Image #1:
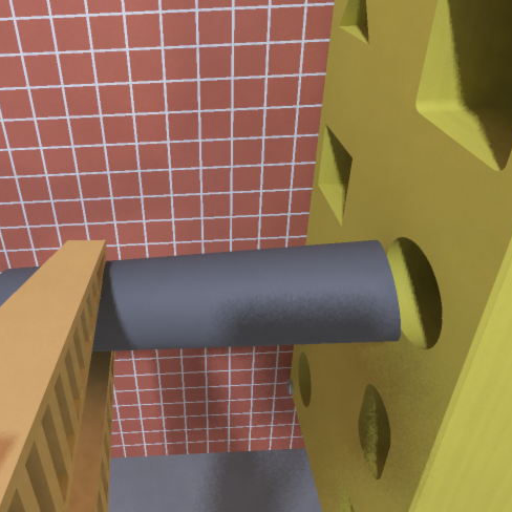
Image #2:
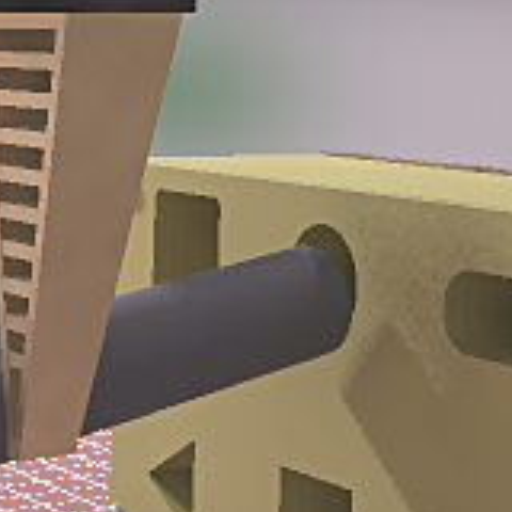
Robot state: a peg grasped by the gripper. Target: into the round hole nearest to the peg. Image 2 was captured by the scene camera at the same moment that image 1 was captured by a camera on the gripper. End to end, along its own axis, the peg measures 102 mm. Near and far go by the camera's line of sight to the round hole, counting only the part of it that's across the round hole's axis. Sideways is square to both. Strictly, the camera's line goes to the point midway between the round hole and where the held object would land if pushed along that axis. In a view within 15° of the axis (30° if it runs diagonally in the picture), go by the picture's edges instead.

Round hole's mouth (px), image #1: (410, 291)
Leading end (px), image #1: (385, 288)
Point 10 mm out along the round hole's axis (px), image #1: (368, 292)
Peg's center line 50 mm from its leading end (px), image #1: (185, 300)
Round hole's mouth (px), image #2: (321, 282)
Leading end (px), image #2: (311, 300)
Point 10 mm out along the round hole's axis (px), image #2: (282, 285)
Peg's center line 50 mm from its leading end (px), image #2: (126, 357)
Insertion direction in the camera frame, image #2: [0.81, 0.01, 0.58]
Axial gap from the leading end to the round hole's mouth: 4.1 mm
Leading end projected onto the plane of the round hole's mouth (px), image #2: (327, 299)
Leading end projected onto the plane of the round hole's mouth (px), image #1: (402, 287)
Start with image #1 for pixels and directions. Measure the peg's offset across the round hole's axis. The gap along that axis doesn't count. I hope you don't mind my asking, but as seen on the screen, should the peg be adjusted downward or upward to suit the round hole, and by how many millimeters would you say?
Downward, 0.8 mm
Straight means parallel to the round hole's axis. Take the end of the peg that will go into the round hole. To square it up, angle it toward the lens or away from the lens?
Away from the lens
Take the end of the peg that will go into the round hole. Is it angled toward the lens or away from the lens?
Toward the lens
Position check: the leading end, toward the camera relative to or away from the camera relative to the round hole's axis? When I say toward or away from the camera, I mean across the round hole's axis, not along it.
Away
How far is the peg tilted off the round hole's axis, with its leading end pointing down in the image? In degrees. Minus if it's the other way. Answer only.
-1
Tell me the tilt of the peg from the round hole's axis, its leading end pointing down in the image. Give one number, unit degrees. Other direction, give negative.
-1
